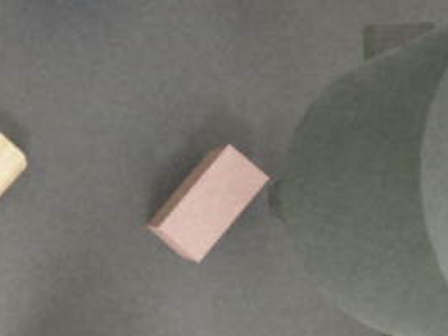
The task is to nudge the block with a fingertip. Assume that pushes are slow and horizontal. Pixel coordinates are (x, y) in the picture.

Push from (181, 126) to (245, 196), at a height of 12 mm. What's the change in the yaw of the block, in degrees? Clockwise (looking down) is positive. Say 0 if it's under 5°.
59
